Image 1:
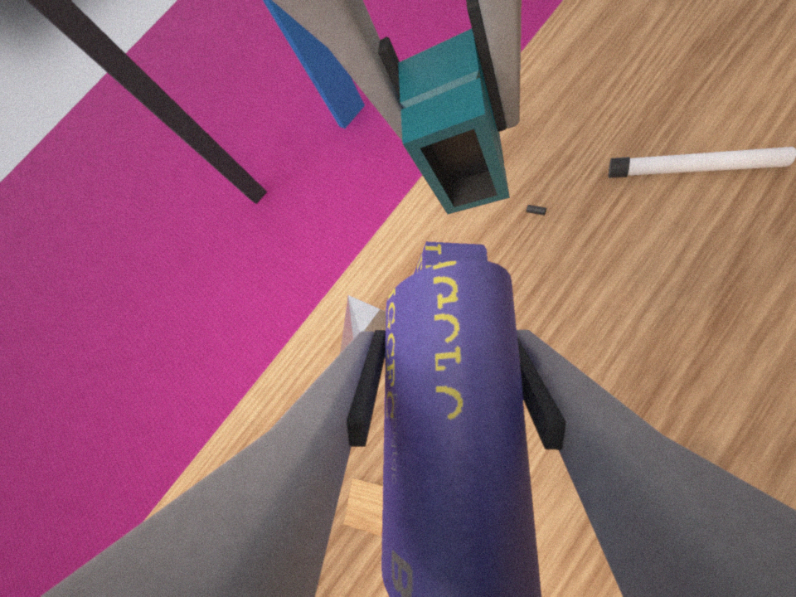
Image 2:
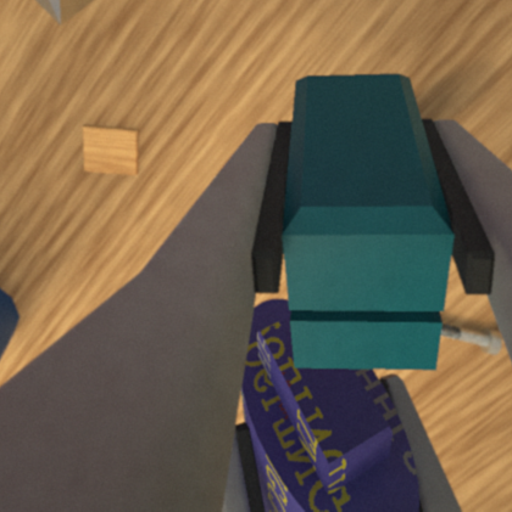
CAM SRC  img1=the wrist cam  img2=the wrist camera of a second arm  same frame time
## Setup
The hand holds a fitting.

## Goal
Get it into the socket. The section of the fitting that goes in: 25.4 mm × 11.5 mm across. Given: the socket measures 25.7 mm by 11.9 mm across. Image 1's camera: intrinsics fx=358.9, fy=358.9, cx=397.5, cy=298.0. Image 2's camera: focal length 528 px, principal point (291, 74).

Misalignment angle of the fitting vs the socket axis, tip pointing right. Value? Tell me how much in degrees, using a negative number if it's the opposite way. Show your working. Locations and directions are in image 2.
Tip at (319, 374)
30 mm back along its center line: (316, 464)
If it were straight, that would be at (324, 463)
The difference has a component of 7.2 px left
At about 5.1 px/mm, that's 7.2 / 5.1 = 1.4 mm
Its rear end leans asin(1.4 / 30) = 3° that way, so its tip points right
So: 3
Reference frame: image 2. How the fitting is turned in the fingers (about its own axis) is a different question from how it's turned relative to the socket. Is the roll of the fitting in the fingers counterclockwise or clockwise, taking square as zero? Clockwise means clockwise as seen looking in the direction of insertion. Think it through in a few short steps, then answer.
Across its tip, its midline runs from (290, 390) to (346, 359)
Square in the fingers, that would run from (288, 384) to (349, 365)
So it's rolled about 10° clockwise
So: Clockwise
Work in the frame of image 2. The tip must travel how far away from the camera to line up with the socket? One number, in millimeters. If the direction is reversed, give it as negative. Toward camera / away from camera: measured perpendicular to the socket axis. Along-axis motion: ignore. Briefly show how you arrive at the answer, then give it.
Image 2: tip at (319, 374), socket at (357, 266)
Image 1: tip at (441, 267), socket at (462, 174)
Let g be the gap along the axis, d the offset away from image 2's camera, and s the offset to the right in image 2
s ≈ -6.4 mm
In image 2 it looks 17.5 mm out along the axis: 0.64 g - 0.76 d - 0.05 s = 17.5
In image 1 it looks 18.4 mm out along the axis: 0.8 g + 0.58 d - 0.12 s = 18.4
Solving: g = 23.9 mm, d = -2.5 mm
So: 2.5
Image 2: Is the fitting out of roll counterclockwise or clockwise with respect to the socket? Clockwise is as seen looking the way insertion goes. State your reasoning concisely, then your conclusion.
Across its tip, its midline runs from (290, 390) to (346, 359)
Matched to the socket, that would run from (286, 373) to (352, 376)
So it's rolled about 31° clockwise
So: Clockwise
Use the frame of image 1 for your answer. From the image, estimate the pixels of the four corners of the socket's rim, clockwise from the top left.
(419, 148), (474, 128), (497, 195), (454, 207)
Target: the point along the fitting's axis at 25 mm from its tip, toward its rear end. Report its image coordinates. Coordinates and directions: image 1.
(444, 385)
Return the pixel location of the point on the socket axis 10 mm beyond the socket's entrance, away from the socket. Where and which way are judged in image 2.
(357, 309)
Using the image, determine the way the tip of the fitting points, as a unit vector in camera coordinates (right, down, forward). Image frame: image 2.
[-0.01, -0.87, -0.49]
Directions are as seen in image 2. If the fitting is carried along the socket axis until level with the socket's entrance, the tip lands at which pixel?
(314, 279)
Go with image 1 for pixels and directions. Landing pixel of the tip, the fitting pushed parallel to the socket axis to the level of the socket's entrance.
(433, 176)
